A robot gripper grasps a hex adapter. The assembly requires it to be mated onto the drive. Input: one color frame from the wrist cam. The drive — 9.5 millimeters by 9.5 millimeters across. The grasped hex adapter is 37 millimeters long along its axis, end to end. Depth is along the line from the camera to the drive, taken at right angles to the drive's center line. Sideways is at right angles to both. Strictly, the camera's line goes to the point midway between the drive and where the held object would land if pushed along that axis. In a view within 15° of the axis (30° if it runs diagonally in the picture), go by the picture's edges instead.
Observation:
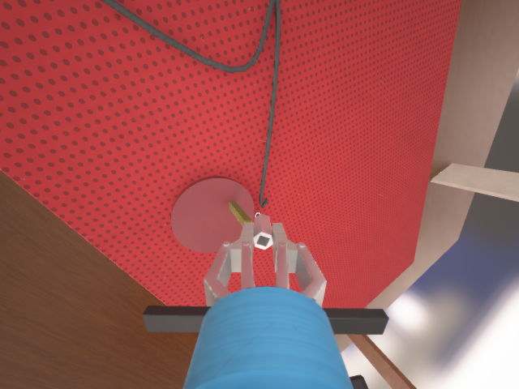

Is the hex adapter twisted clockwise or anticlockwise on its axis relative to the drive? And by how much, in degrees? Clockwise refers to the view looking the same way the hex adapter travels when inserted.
10° clockwise
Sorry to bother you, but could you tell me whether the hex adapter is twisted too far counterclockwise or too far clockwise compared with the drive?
Clockwise
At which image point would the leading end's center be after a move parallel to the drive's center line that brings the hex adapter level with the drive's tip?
(260, 218)
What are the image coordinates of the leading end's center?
(262, 221)
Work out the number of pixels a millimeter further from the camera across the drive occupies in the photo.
0.7
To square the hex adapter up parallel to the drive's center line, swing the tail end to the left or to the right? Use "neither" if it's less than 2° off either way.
right
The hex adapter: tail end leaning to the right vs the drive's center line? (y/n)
no
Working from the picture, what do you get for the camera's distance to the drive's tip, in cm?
20.0 cm
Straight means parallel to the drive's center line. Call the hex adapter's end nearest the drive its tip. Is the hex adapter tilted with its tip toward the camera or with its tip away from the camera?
It's tilted 17° with its tip away from the camera.
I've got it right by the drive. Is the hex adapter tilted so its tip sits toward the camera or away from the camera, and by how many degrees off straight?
Tip away from the camera, 17°
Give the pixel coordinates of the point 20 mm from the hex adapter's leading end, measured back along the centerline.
(262, 231)
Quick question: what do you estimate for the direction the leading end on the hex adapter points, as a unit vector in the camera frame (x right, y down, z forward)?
[0.00, -0.35, 0.94]
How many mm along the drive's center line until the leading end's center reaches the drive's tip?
6 mm
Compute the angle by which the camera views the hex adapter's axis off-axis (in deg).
29
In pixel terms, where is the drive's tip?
(248, 224)
